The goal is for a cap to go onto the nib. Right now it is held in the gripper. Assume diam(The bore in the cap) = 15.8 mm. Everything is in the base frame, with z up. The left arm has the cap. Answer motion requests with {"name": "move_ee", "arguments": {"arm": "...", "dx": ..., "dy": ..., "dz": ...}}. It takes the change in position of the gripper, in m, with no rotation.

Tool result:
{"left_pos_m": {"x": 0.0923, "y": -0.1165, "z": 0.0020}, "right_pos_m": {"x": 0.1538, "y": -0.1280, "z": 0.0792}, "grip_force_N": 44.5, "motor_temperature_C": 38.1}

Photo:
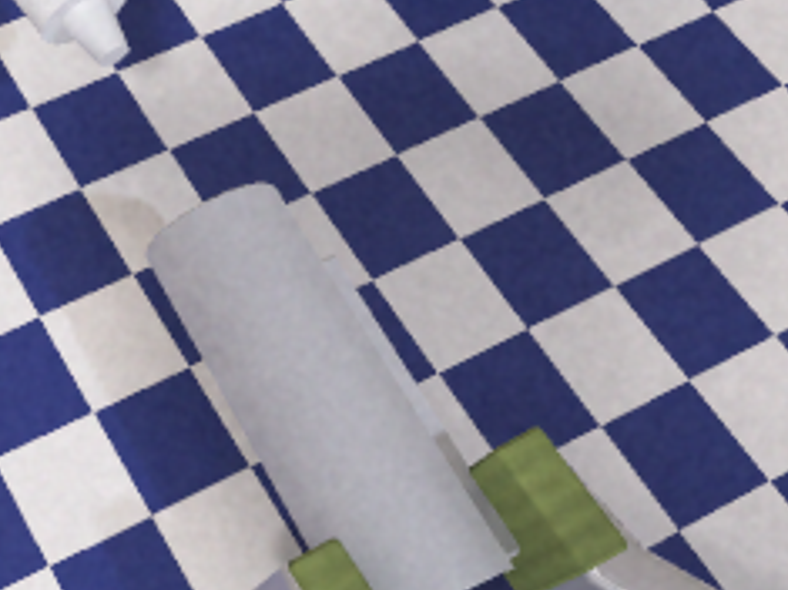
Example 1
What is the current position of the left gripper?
{"x": 0.0923, "y": -0.1165, "z": 0.0020}
